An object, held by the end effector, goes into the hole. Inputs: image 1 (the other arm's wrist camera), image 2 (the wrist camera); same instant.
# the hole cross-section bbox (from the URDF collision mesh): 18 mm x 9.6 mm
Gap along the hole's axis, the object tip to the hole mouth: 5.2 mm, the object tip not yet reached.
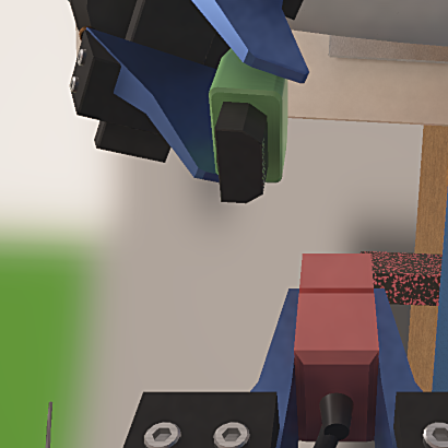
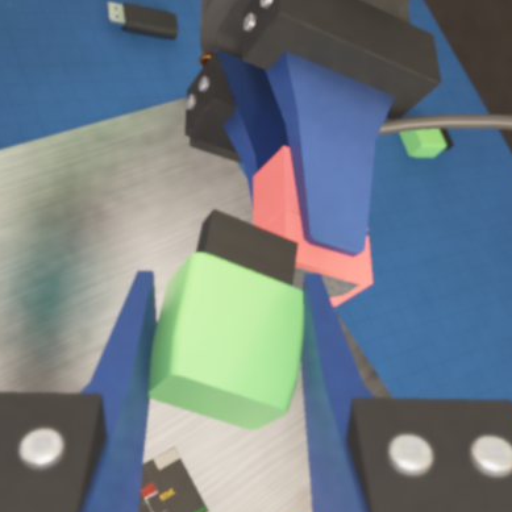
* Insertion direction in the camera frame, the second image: [0.01, -0.88, 0.47]

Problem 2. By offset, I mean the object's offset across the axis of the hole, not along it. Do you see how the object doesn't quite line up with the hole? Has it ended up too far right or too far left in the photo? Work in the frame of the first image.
It's ended up too far left.
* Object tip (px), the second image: (246, 236)
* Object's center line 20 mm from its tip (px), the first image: (252, 118)

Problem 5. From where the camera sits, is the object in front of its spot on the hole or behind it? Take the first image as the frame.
in front

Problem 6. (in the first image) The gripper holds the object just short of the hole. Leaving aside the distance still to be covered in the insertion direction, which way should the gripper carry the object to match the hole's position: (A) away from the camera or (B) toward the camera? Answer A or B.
A
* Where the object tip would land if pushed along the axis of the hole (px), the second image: (246, 212)

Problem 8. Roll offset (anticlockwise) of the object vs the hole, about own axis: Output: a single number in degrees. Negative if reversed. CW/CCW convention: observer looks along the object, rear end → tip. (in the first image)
+4

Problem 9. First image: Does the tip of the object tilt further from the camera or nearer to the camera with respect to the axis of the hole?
Further

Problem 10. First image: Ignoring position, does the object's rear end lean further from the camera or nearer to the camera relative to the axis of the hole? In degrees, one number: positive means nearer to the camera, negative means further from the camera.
+9
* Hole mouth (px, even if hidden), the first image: (336, 297)
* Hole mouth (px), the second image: (312, 284)
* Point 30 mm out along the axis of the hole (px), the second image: (318, 414)
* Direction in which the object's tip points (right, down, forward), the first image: [-0.02, 0.69, -0.72]
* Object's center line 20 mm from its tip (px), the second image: (229, 332)
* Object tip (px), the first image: (239, 169)
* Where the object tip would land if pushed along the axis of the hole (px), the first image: (236, 180)
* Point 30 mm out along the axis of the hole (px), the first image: (336, 228)

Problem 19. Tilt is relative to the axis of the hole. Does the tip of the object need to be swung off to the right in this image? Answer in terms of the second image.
No.

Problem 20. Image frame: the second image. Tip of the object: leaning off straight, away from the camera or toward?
Away
